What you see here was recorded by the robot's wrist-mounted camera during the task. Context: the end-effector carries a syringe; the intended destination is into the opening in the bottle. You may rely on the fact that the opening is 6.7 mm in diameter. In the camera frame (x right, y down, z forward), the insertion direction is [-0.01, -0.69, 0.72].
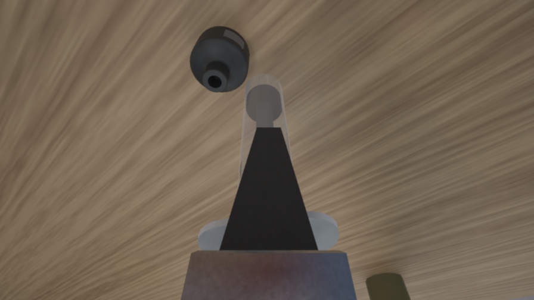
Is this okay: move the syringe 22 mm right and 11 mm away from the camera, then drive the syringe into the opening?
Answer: Not yet. That move goes the wrong way. Shift the syringe 22 mm left and 11 mm away from the camera. Then guide it straight in.
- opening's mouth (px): [214, 81]
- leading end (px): [263, 77]
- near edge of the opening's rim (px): [215, 75]
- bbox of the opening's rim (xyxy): [207, 75, 221, 88]
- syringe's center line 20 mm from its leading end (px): [263, 101]
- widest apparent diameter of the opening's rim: 15 px
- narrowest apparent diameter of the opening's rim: 12 px
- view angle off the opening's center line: 31°
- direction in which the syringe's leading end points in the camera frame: [-0.03, -0.67, 0.74]
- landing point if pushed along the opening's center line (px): [263, 70]
